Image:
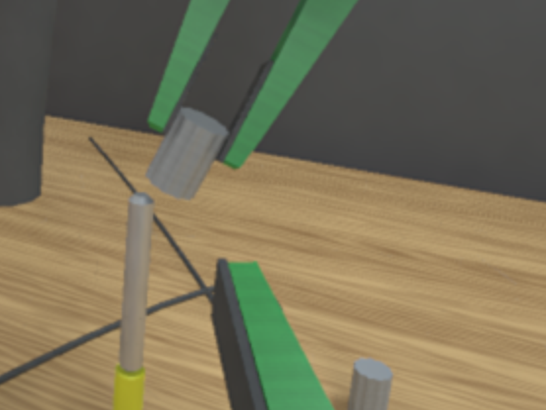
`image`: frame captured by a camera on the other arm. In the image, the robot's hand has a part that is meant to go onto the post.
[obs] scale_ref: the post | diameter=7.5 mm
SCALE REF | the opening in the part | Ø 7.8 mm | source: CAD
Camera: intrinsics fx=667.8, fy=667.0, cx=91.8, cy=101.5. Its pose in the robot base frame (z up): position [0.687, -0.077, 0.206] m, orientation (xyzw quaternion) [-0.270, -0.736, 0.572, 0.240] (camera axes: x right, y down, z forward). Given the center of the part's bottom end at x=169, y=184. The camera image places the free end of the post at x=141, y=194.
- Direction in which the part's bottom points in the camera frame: [-0.41, 0.86, 0.30]
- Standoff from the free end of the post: 3.4 mm
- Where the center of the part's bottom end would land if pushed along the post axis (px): x=168, y=195
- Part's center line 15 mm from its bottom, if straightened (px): x=173, y=135
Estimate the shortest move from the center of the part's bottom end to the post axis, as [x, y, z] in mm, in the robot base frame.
[5.9, -5.4, 0.0]
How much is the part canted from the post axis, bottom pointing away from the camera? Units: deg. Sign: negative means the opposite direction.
+3
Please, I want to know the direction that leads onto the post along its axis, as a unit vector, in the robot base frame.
[0.00, 0.00, -1.00]
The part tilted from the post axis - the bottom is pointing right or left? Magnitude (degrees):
22° left
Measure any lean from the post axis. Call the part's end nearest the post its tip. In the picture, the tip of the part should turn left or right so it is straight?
right
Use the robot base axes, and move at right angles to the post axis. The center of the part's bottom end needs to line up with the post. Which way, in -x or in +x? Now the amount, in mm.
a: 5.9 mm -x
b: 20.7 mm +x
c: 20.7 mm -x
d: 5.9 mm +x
d
